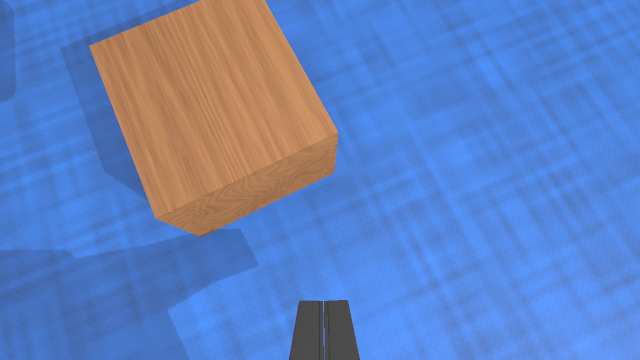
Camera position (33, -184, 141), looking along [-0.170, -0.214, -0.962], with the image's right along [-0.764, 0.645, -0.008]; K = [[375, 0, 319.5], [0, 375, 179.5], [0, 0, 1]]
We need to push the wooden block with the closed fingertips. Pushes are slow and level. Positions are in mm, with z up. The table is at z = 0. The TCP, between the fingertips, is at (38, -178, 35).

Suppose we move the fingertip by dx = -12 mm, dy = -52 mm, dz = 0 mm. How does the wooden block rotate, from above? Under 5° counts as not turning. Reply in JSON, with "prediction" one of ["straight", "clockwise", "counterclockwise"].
{"prediction": "straight"}

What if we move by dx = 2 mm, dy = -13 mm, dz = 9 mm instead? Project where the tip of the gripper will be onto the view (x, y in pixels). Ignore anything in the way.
(285, 281)

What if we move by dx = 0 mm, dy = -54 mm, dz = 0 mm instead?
(207, 169)

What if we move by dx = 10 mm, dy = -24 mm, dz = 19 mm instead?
(220, 266)

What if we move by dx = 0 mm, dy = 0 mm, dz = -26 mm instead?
(323, 310)
